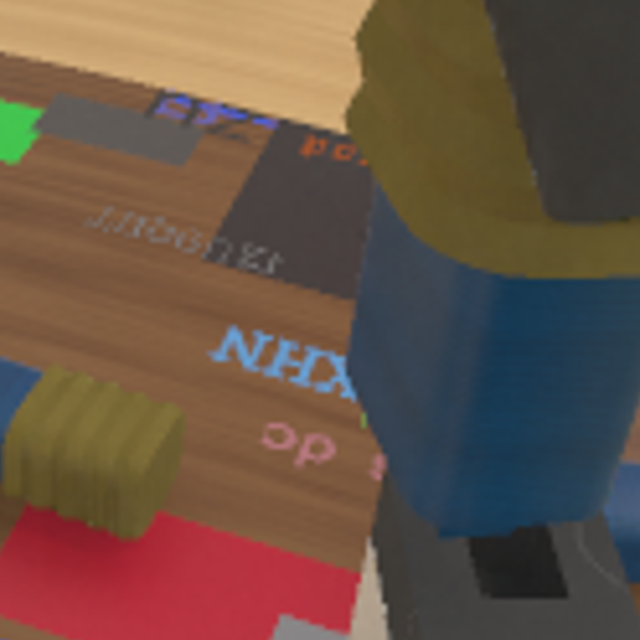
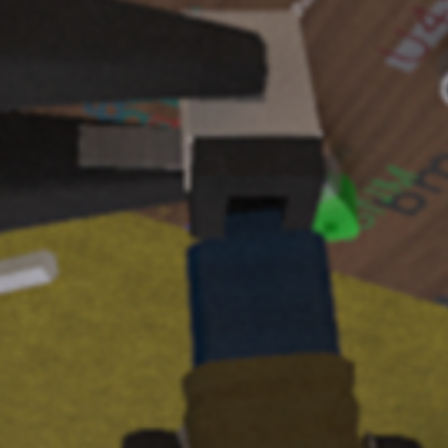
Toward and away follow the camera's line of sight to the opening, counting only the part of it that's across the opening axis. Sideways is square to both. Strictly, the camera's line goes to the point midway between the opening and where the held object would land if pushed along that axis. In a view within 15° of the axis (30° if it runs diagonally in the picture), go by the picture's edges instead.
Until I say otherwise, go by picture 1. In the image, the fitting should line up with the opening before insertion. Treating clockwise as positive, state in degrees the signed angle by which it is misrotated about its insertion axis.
-9.3°
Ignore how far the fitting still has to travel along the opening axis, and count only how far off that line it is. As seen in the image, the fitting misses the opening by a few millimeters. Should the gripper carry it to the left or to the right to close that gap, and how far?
To the right, 4.5 mm
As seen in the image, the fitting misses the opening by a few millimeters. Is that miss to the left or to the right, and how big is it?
To the left, 4.5 mm
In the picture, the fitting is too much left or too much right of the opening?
Too much left
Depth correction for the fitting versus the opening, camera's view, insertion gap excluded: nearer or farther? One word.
farther
